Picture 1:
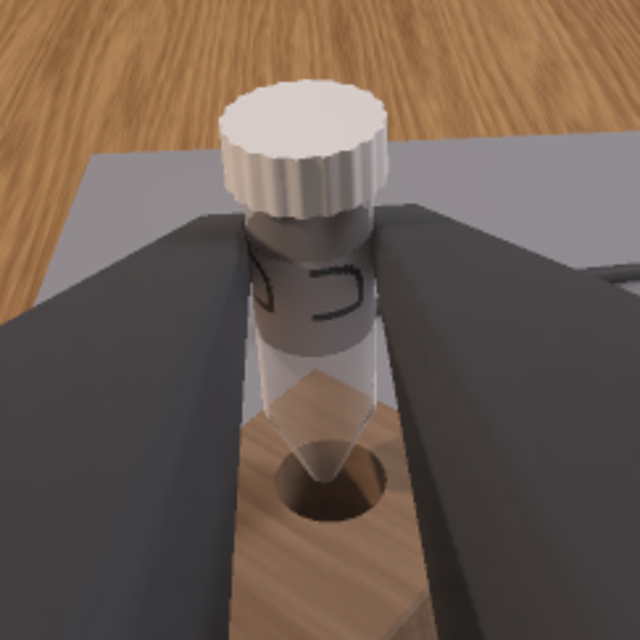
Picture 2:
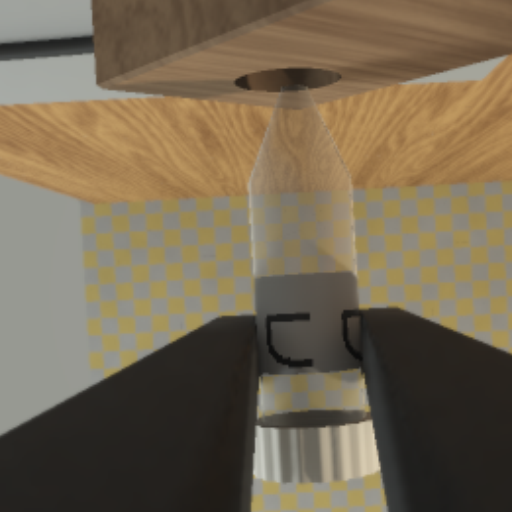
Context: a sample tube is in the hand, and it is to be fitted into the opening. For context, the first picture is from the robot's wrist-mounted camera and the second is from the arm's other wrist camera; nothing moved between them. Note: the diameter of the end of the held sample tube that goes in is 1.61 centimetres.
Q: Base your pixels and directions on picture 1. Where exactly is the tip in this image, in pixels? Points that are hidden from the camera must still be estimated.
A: [324, 472]
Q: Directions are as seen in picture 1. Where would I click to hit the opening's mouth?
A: [330, 479]
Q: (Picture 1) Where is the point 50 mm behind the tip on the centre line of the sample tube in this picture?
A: [306, 184]
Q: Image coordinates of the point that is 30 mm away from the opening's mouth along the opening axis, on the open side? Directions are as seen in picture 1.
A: [322, 315]
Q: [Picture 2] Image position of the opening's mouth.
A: [287, 80]
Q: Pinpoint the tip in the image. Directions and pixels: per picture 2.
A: [294, 88]
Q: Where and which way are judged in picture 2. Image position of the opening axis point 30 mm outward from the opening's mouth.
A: [298, 273]
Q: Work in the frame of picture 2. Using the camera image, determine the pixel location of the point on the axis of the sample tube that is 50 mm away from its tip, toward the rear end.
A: [313, 408]
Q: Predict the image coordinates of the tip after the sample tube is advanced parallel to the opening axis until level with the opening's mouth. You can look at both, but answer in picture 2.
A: [293, 80]
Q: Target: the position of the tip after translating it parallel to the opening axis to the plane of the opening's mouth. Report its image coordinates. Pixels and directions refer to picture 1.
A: [324, 477]
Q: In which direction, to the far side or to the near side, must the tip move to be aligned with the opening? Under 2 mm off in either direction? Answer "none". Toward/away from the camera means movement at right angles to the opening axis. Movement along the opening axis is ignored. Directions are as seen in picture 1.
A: none
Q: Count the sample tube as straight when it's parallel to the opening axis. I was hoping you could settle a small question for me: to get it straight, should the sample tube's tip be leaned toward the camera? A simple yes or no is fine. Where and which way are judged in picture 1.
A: Yes
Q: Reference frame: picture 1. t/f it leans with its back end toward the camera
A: true
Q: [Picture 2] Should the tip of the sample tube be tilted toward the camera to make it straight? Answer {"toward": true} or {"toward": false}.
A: {"toward": true}
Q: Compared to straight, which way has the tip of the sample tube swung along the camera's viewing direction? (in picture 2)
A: Away from the camera
